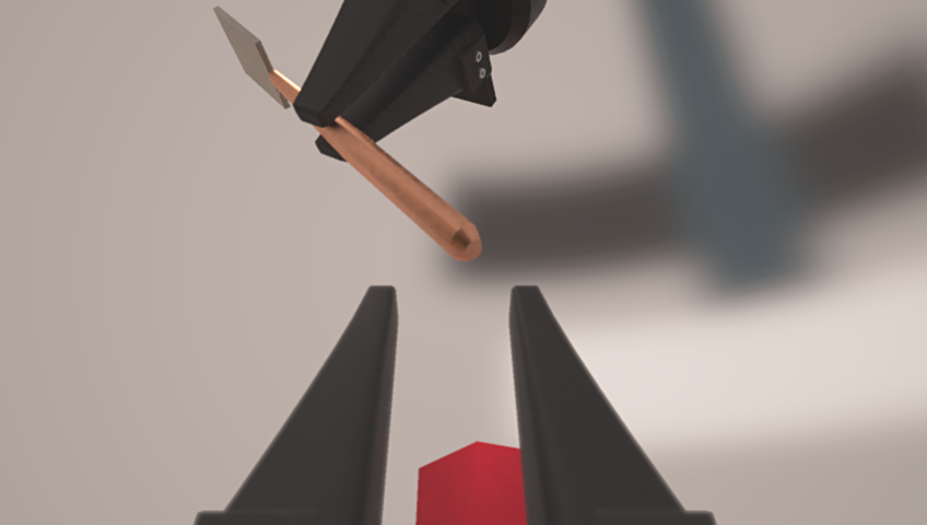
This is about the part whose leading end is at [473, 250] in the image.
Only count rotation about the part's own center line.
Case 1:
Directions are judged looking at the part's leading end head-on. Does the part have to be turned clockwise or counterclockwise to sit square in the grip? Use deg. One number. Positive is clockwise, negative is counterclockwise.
-6

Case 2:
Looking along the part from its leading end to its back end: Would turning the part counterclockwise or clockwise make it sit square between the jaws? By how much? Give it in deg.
6° counterclockwise
